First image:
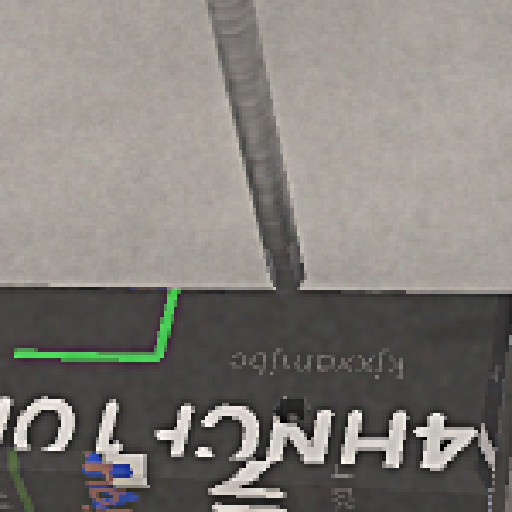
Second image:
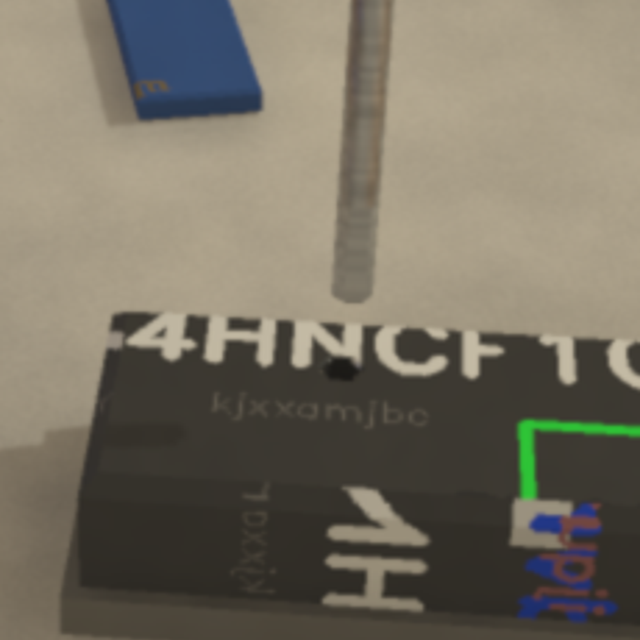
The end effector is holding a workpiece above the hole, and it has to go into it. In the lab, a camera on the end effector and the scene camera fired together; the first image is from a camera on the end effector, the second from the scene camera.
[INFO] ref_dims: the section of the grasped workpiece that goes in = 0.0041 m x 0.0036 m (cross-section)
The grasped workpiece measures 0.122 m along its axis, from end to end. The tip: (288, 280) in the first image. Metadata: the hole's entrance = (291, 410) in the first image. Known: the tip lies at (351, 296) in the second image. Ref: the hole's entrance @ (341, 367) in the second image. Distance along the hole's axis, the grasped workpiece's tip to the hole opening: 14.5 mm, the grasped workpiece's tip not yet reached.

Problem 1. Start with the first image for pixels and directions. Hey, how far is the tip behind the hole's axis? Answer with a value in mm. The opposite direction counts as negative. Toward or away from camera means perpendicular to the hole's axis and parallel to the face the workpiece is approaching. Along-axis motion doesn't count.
7.5
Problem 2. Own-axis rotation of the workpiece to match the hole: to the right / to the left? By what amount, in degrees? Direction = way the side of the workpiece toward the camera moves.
9° left
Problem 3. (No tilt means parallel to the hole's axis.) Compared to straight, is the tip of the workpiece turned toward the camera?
No
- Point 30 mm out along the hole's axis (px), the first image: (271, 230)
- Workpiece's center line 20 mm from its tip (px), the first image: (267, 181)
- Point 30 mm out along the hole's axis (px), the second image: (357, 120)
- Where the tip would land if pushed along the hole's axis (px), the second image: (344, 412)
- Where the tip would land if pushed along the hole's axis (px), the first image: (296, 362)
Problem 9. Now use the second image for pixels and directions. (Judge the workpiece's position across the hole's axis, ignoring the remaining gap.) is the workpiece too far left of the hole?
no
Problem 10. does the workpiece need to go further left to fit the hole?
yes
